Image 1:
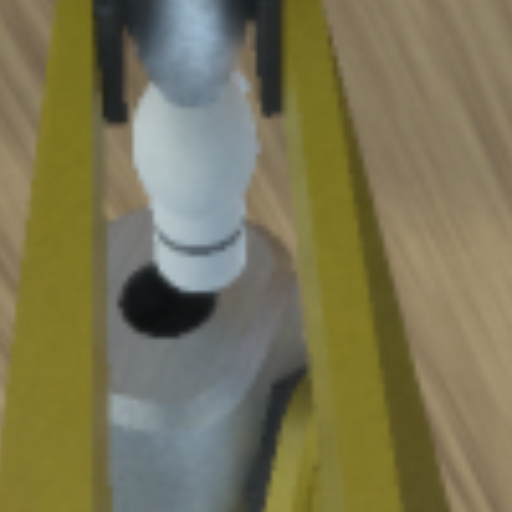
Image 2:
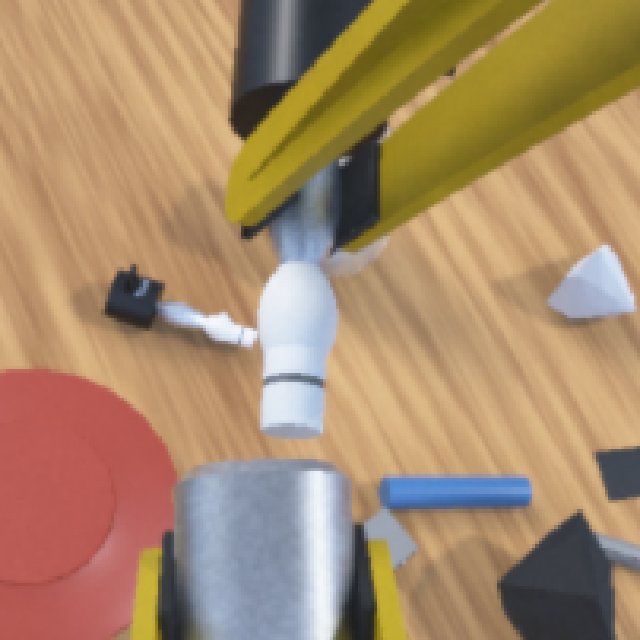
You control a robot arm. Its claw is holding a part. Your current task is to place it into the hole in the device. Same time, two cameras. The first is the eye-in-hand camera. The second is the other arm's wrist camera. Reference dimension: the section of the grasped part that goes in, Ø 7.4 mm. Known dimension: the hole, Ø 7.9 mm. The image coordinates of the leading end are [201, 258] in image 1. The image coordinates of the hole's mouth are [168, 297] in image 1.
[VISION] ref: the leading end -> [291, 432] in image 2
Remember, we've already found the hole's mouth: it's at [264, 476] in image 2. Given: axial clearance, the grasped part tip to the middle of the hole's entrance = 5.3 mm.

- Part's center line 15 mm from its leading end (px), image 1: [194, 135]
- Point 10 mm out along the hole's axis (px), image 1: [150, 223]
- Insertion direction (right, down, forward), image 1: [0.13, 0.72, 0.68]
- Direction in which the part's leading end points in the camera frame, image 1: [0.03, 0.73, 0.68]
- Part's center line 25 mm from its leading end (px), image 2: [301, 238]
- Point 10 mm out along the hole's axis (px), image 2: [261, 392]
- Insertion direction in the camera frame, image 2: [0.04, 1.00, -0.06]
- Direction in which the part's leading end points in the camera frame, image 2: [-0.05, 0.99, -0.11]
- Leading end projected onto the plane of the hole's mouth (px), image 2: [293, 477]
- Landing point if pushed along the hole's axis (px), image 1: [209, 297]
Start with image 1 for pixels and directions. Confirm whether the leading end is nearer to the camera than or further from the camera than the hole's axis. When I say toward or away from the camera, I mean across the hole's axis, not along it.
Nearer
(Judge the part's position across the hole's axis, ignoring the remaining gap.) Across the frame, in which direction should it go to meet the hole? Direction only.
left
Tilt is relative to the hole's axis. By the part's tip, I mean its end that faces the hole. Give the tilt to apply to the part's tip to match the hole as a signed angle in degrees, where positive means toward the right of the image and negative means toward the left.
+6°
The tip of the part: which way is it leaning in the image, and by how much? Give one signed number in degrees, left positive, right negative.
6°
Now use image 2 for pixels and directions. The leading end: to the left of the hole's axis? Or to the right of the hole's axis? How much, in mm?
Right, 3.3 mm
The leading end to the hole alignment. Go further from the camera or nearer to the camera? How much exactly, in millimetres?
Nearer, 1.1 mm
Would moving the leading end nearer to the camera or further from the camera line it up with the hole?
Nearer
